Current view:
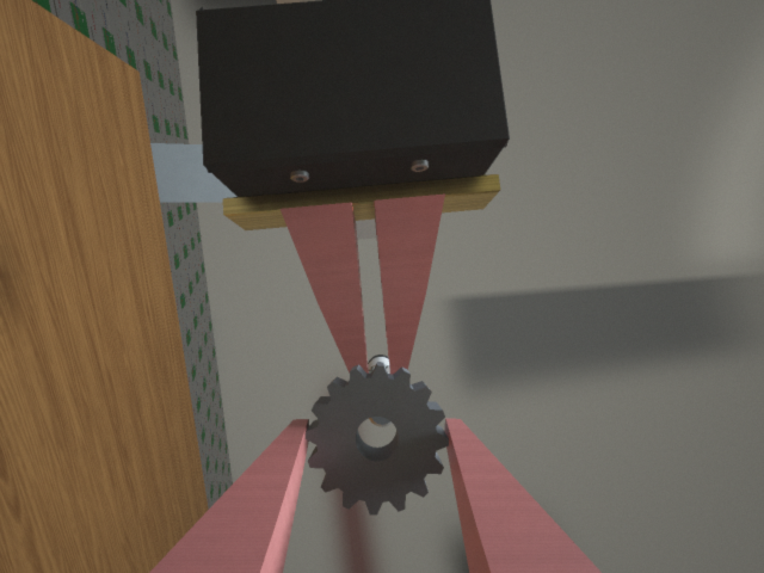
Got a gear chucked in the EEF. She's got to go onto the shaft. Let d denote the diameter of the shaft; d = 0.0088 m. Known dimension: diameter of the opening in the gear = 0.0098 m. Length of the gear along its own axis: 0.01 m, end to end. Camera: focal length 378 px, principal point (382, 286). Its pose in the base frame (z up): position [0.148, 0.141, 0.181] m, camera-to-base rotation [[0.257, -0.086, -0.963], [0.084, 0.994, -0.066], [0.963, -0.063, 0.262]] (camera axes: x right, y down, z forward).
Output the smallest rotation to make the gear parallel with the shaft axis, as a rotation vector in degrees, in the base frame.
[1, 0, 3]

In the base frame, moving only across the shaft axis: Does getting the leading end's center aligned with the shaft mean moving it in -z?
no

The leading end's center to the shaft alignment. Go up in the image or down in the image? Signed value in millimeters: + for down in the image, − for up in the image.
0

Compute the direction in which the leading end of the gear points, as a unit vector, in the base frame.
[-0.97, 0.05, 0.25]

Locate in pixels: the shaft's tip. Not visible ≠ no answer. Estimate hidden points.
(382, 412)

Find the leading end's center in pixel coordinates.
(377, 427)

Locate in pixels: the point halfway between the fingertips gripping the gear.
(377, 426)

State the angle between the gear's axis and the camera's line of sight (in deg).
14°

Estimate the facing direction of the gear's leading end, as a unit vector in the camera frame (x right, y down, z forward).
[-0.01, 0.11, 0.99]

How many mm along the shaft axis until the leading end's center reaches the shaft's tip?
Unclear from nearly end-on: roughly 8 to 20 mm. A side view would help.

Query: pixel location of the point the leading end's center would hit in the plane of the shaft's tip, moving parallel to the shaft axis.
(377, 412)

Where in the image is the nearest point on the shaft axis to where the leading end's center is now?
(383, 427)

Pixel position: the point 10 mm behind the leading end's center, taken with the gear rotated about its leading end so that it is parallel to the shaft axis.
(377, 440)
